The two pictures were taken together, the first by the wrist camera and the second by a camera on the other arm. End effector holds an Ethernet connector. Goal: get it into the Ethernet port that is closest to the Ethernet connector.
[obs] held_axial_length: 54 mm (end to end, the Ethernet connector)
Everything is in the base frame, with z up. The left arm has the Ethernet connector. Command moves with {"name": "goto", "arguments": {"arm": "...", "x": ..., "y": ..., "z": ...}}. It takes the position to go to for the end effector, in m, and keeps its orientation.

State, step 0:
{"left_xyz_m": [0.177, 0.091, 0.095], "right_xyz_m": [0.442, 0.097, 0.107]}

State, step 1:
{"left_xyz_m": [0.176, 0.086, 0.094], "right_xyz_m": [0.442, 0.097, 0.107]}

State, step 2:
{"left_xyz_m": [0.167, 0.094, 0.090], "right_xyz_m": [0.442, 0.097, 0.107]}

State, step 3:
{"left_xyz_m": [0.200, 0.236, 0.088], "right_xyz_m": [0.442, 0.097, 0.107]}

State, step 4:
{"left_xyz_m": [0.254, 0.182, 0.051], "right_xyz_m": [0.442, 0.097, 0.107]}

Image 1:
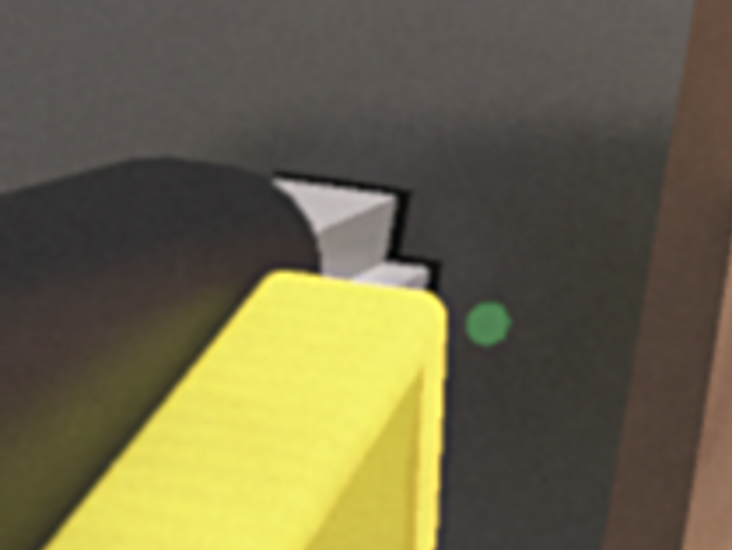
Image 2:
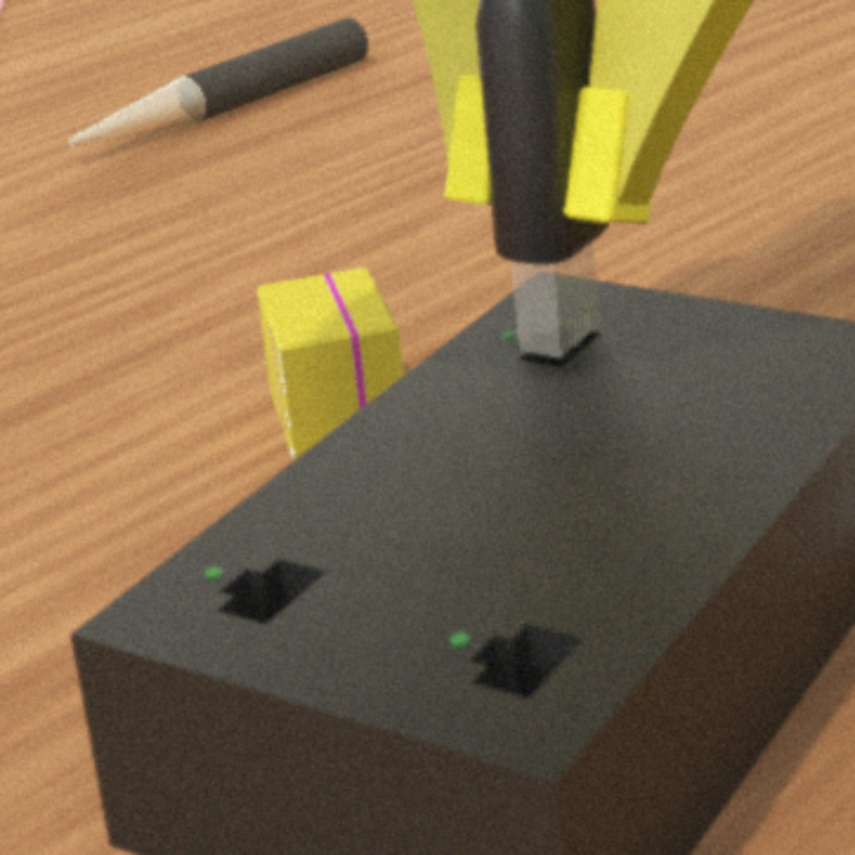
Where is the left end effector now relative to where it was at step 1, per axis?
[0.078, 0.096, -0.043]
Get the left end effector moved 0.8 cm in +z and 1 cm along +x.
{"name": "goto", "arguments": {"arm": "left", "x": 0.264, "y": 0.182, "z": 0.059}}
